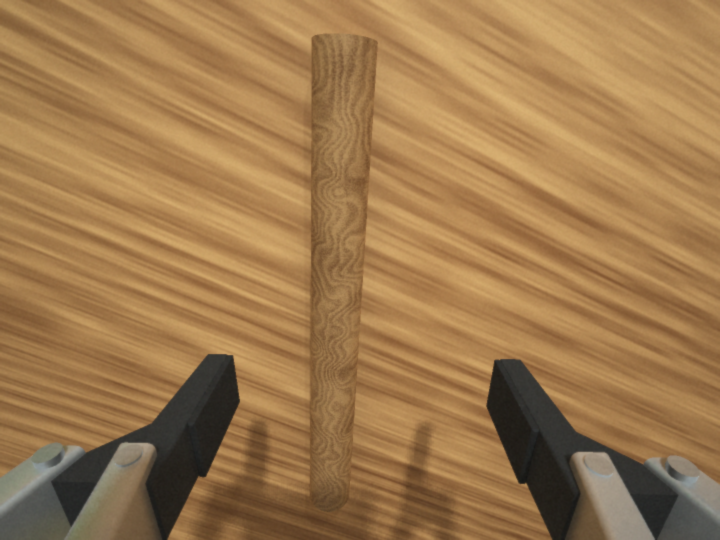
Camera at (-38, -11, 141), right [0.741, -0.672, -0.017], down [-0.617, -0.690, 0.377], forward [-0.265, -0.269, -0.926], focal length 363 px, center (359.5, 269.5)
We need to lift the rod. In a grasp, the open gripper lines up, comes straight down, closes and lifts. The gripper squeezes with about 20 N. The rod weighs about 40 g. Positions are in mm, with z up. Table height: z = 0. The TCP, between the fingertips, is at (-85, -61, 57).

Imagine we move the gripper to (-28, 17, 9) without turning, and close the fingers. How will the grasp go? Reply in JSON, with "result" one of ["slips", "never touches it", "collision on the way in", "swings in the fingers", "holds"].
{"result": "holds"}

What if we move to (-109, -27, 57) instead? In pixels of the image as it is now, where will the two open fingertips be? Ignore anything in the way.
(89, 352) and (346, 357)
